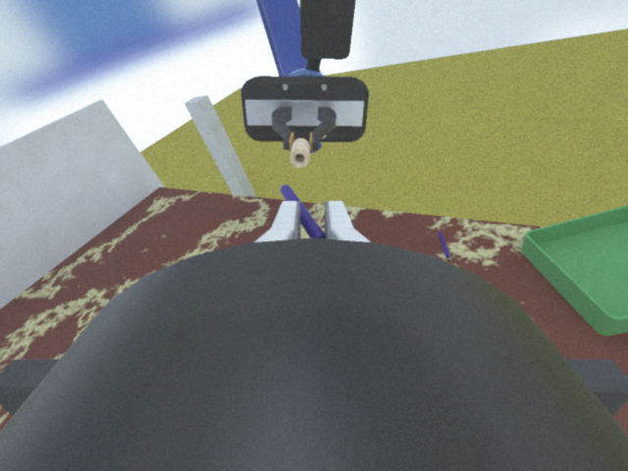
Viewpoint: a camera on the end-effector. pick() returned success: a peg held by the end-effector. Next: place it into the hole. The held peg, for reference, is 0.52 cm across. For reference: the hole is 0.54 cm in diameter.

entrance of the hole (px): (299, 158)
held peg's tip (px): (285, 189)
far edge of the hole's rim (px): (298, 163)
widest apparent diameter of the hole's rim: 10 px
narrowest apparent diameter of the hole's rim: 10 px
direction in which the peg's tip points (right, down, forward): [-0.34, -0.50, 0.80]
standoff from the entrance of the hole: 27 mm
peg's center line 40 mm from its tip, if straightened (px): (276, 234)
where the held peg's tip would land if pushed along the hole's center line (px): (289, 170)
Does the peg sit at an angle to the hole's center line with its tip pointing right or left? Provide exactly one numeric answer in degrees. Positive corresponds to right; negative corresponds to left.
-20
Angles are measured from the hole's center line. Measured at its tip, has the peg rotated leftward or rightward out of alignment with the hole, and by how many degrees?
Leftward, 20°
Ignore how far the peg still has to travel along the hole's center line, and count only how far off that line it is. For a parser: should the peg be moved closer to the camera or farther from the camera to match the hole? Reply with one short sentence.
It should be moved closer to the camera.
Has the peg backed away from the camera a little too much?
Yes
